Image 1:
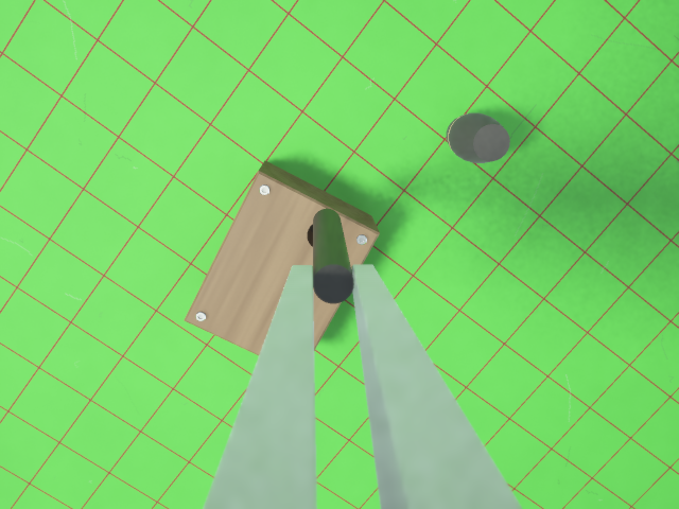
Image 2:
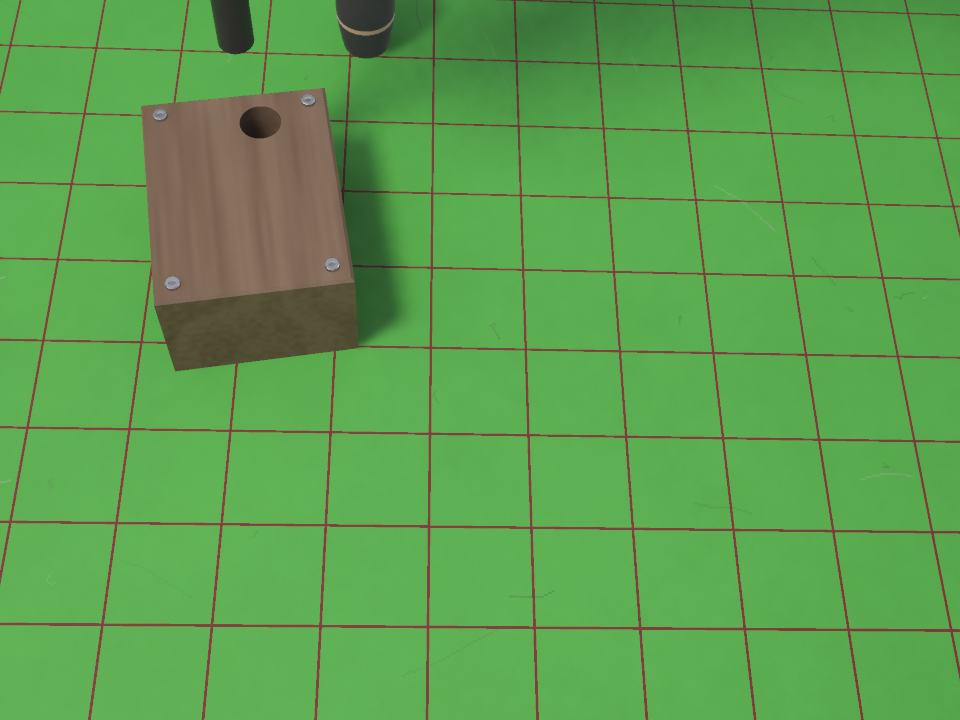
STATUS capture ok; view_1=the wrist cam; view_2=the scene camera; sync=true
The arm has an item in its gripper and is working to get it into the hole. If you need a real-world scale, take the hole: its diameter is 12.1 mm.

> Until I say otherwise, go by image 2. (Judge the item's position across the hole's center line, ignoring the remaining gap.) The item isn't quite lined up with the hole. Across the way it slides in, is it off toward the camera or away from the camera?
away

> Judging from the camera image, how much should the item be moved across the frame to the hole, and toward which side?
3.3 mm toward the right
